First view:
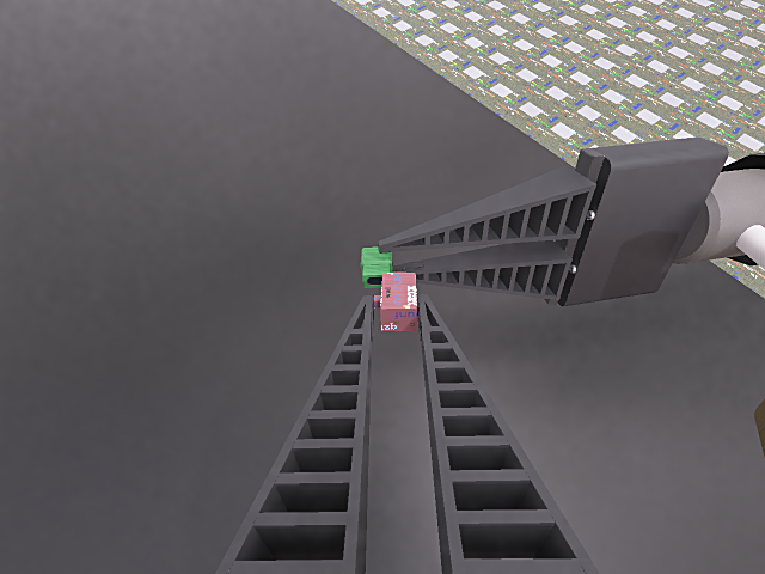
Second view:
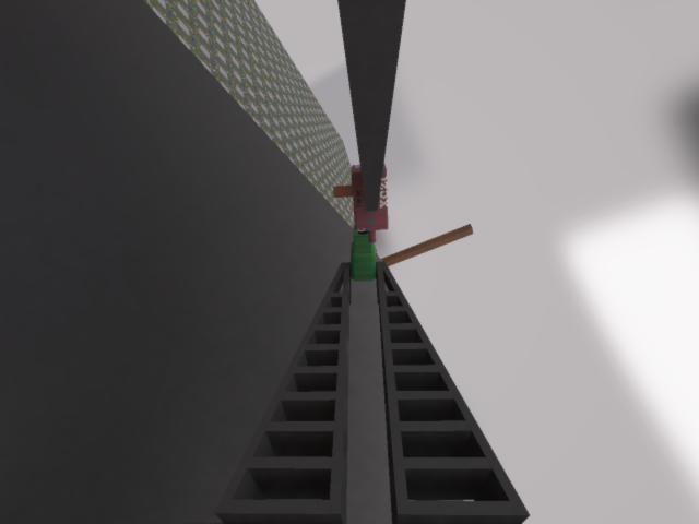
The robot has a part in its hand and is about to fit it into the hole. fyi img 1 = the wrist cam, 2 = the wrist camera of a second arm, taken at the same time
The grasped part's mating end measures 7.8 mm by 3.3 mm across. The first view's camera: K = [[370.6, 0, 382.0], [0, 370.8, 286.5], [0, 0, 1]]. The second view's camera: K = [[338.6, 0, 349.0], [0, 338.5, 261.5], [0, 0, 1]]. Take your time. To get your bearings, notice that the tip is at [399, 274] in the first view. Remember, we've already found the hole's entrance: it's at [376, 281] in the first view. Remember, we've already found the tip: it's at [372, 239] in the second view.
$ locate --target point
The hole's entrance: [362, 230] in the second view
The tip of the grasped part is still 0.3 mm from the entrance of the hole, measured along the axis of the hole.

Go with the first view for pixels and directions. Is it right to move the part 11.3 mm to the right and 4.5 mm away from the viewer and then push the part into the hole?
Not yet. That move goes the wrong way. Swing the part's rear end 2.4 degrees toward the viewer, pivoting on its tip. Shift the part 11.3 mm to the left and 4.5 mm away from the viewer. Then guide it straight in.

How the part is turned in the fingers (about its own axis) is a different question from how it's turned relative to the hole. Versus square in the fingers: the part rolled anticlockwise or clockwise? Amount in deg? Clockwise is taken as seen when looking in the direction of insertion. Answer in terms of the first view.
0.0 degrees
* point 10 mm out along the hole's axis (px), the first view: [375, 294]
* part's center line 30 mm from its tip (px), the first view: [398, 318]
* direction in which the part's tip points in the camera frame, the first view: [0.04, -0.65, 0.76]
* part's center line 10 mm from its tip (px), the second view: [371, 218]
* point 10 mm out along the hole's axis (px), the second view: [362, 209]
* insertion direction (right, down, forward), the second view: [0.04, 0.87, 0.49]
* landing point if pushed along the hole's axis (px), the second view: [372, 240]
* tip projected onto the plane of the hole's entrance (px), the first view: [399, 274]

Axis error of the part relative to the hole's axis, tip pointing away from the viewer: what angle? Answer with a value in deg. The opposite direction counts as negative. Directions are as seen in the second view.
-2.0
